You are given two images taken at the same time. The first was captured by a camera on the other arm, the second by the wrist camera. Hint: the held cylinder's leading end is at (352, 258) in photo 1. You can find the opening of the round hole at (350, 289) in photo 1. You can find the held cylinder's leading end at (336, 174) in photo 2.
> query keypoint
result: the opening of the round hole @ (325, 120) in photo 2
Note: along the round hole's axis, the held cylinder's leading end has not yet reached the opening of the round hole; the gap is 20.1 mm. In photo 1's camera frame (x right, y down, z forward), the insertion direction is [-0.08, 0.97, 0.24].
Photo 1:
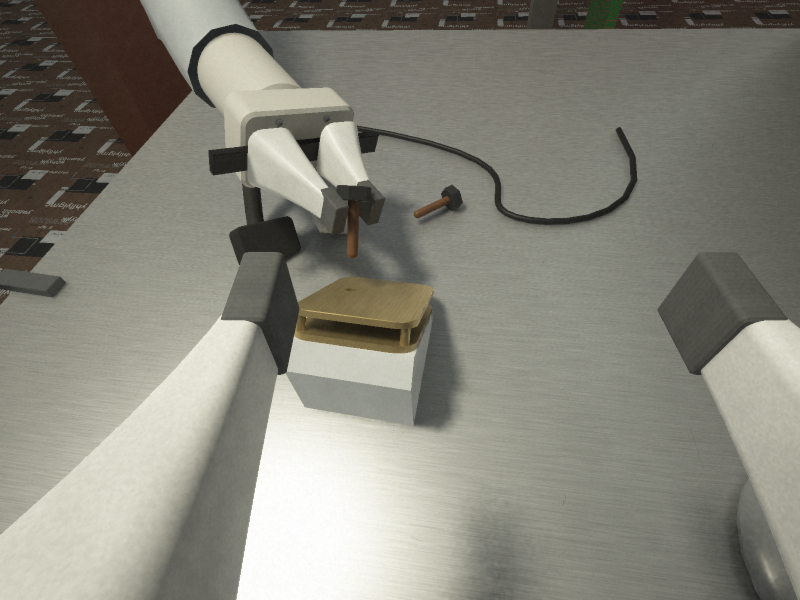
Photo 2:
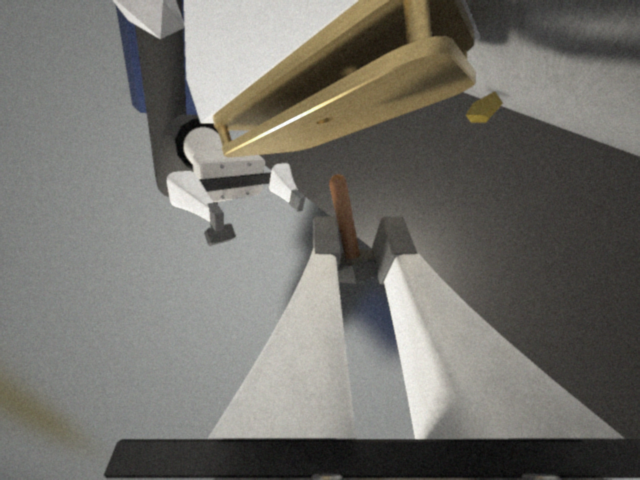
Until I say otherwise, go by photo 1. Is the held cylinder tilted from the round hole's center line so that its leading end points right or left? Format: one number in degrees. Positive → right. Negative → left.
1
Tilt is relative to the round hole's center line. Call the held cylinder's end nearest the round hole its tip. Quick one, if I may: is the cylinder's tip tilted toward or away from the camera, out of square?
Toward
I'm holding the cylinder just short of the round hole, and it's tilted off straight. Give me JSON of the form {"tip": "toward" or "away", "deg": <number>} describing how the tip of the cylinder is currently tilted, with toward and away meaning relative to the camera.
{"tip": "toward", "deg": 2}
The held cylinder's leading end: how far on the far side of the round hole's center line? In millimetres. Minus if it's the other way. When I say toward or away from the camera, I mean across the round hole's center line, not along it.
0.0
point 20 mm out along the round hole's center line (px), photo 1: (352, 258)
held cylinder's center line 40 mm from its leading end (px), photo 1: (354, 191)
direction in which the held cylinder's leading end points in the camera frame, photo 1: [-0.05, 0.98, 0.22]
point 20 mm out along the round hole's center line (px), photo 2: (336, 174)
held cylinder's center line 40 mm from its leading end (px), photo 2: (354, 267)
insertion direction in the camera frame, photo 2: [-0.23, -0.94, -0.26]
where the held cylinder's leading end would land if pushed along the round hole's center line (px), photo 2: (325, 120)
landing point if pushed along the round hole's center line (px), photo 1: (350, 289)
